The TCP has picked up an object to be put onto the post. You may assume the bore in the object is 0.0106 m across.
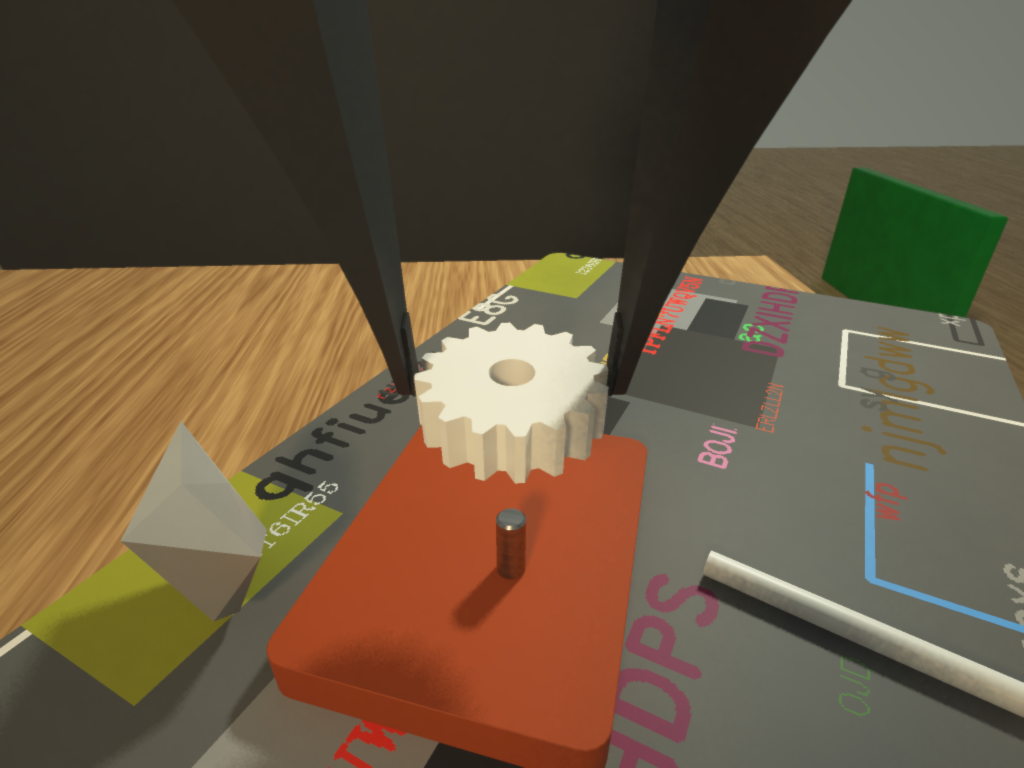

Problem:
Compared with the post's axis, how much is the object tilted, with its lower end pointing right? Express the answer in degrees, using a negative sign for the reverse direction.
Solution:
0

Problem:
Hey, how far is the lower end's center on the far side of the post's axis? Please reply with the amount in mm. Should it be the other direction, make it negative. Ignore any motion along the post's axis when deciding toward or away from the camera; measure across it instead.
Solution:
-0.5

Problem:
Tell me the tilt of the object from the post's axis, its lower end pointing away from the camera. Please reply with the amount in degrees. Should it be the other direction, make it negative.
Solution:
6

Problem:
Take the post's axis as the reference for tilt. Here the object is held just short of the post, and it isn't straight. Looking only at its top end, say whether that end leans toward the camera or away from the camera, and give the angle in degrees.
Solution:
Toward the camera, 6°

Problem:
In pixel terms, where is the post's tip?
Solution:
[511, 517]

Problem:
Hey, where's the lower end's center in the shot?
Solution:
[512, 416]

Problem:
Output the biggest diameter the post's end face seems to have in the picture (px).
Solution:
25 px

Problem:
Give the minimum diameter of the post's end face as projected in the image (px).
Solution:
18 px

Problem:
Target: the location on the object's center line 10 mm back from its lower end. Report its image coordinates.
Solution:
[512, 382]

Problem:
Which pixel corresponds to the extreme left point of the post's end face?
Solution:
[498, 517]

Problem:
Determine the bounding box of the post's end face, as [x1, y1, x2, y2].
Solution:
[498, 508, 523, 525]

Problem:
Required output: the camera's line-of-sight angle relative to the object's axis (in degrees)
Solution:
50°

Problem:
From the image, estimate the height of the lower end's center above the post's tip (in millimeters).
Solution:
32.9 mm

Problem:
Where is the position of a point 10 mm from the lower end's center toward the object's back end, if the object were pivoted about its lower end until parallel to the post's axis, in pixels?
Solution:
[512, 380]

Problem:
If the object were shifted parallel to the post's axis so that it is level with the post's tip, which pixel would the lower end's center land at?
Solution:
[512, 518]
